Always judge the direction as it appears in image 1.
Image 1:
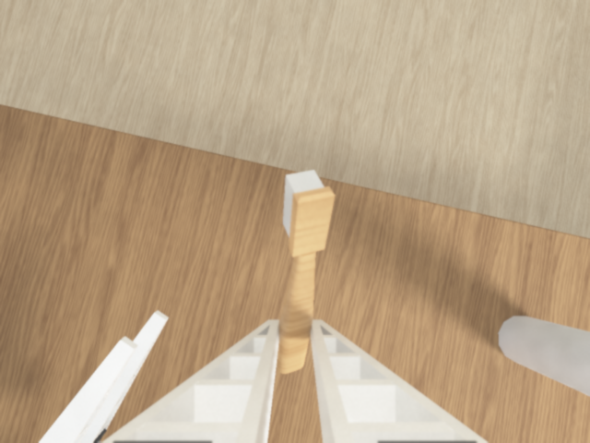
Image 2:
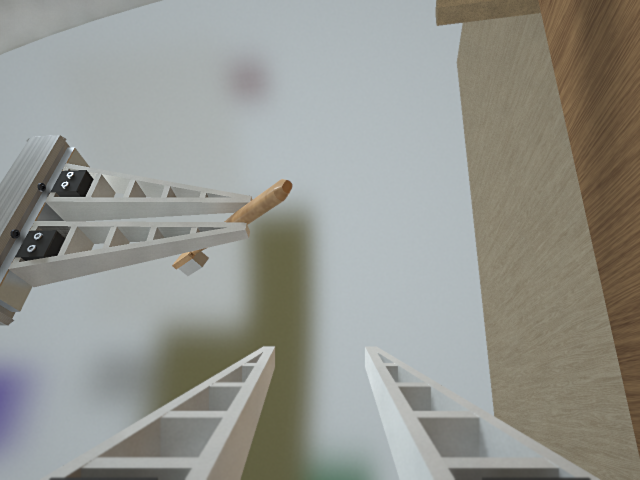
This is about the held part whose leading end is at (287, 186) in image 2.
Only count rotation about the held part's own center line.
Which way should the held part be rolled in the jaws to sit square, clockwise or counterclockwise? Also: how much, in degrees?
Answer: 20° clockwise
